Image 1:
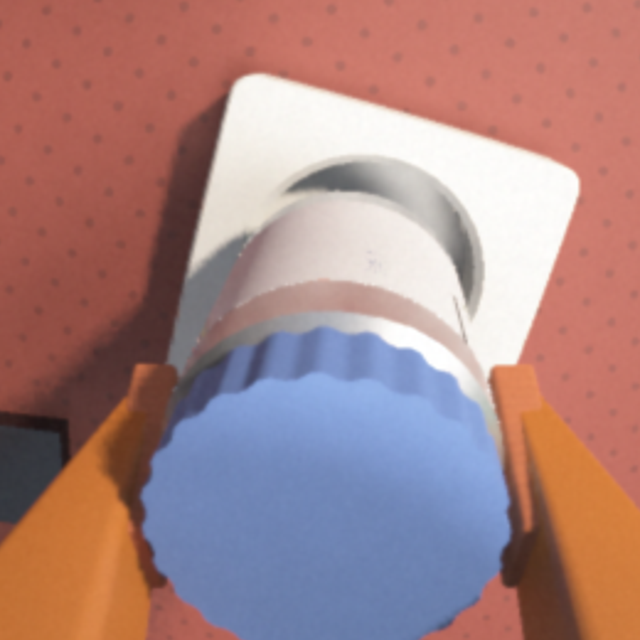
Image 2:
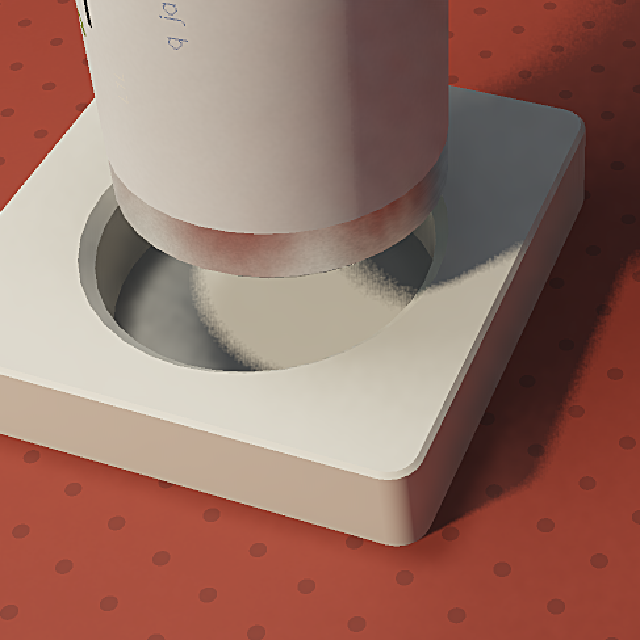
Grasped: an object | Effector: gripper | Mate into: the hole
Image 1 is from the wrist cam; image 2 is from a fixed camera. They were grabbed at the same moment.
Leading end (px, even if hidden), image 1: (344, 299)
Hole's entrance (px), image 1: (361, 277)
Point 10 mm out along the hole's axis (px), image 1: (363, 291)
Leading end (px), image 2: (283, 176)
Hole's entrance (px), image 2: (264, 234)
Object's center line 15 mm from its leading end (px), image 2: (274, 89)
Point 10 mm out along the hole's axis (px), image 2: (254, 182)
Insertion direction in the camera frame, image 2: [0.02, 0.65, 0.76]
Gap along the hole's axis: 0.97 cm
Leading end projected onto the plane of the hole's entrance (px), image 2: (292, 226)
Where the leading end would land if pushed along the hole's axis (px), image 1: (344, 285)
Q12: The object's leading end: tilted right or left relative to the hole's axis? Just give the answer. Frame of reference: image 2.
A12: Left
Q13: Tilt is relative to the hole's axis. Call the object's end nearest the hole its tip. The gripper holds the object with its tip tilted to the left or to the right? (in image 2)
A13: The tip is tilted to the left.
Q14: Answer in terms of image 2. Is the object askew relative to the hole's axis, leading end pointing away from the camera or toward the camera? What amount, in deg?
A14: 2° toward
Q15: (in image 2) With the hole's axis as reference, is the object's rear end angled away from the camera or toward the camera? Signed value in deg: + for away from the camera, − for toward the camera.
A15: 2
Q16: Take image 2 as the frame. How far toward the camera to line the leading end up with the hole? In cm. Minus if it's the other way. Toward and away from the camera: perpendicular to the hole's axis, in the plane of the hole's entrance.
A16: 0.06
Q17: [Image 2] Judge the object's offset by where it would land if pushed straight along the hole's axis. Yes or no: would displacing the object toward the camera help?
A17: Yes
